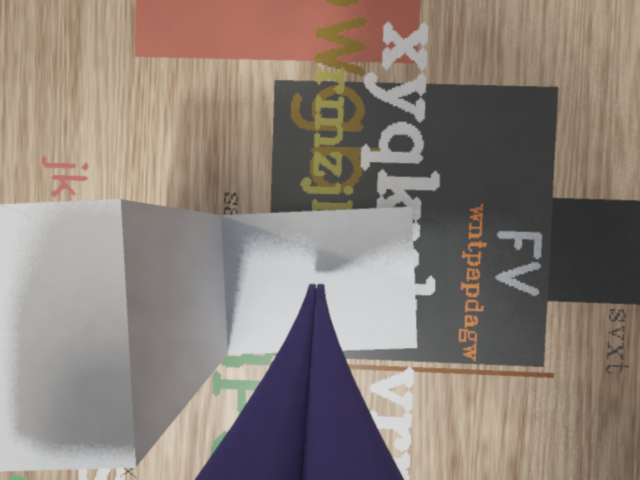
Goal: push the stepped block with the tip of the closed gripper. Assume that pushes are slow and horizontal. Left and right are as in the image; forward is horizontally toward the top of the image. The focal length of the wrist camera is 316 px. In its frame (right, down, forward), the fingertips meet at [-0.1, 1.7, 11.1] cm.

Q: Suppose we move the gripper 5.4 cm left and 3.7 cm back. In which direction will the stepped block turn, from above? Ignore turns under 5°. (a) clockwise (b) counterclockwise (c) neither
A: a

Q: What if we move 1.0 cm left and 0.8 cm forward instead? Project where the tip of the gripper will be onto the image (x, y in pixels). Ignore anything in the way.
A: [287, 264]
